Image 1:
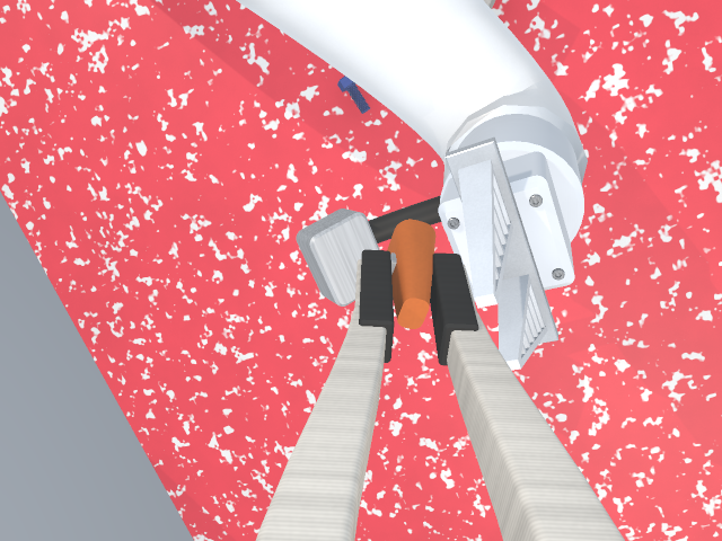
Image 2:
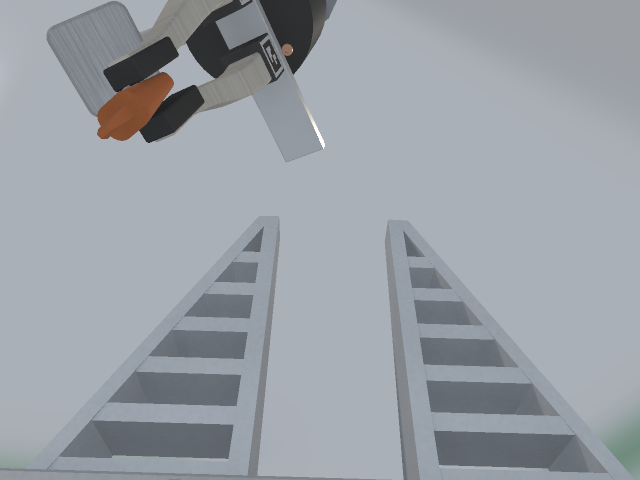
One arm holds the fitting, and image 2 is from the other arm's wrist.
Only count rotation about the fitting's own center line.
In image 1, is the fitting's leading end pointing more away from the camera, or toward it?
away
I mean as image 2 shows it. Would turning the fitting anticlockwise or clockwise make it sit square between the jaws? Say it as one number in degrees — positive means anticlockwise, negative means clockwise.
-13
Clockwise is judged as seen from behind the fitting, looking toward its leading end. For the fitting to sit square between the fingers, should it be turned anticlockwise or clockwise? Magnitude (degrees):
13° anticlockwise
